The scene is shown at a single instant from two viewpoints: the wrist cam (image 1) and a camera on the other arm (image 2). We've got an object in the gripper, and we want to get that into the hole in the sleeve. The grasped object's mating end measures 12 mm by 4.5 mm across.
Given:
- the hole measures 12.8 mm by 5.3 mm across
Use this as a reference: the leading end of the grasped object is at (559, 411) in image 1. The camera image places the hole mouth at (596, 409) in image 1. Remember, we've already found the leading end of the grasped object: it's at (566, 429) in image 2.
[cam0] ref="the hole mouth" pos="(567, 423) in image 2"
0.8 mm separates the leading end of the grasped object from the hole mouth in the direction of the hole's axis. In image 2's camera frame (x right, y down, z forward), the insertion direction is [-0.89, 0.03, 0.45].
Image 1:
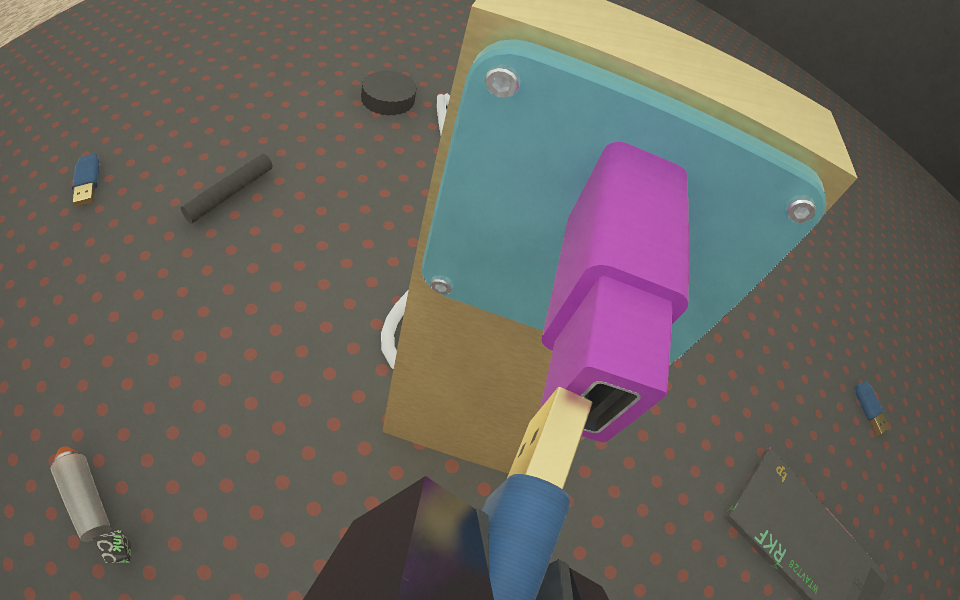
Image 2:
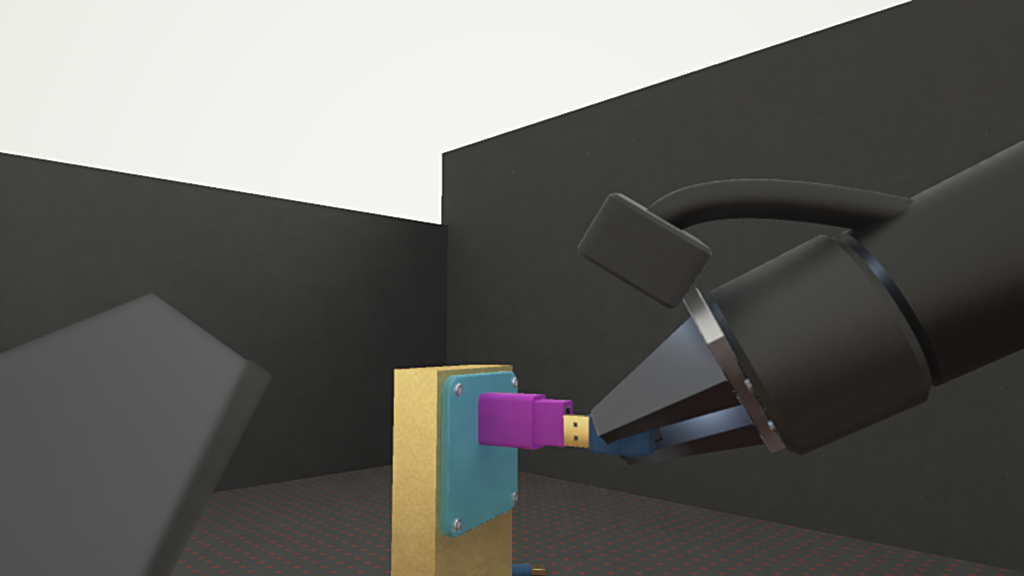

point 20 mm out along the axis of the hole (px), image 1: (566, 567)
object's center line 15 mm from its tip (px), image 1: (518, 520)
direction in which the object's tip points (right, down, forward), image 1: [0.37, -0.73, 0.57]
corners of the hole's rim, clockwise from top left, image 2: (565, 408), (570, 407), (570, 438), (565, 439)
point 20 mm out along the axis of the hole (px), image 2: (614, 426)
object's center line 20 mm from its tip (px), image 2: (610, 433)
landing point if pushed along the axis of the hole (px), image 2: (564, 429)
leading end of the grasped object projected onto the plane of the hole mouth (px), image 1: (560, 405)
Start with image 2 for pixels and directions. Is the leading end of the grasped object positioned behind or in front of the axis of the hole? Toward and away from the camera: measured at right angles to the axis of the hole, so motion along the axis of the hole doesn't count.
in front
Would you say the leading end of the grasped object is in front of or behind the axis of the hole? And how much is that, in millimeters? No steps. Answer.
4 mm in front
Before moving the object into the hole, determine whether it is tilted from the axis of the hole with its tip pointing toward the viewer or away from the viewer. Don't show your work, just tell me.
away
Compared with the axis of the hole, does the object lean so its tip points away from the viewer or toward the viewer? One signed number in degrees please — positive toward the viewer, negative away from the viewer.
-8
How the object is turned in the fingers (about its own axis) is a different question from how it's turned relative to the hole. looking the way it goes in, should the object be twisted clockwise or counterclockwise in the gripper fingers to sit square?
clockwise
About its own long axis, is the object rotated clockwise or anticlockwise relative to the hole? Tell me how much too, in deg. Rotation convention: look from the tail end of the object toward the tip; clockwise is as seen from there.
1° anticlockwise
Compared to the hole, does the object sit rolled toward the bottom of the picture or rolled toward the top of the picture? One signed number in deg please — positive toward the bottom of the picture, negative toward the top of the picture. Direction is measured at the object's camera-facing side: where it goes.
1
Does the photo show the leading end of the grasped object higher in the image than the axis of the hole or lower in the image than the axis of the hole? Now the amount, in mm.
3 mm lower
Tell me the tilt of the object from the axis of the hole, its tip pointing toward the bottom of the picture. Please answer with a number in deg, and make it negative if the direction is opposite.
-1
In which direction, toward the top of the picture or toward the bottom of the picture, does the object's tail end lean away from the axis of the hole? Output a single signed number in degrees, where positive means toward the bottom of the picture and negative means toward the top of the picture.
1
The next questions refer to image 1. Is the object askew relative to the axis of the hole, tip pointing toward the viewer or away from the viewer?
away
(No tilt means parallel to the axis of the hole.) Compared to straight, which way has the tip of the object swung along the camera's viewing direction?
Away from the camera
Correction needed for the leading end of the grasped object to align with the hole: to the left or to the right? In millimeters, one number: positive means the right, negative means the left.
5
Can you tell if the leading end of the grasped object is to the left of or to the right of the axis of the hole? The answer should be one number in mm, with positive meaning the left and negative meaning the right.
5
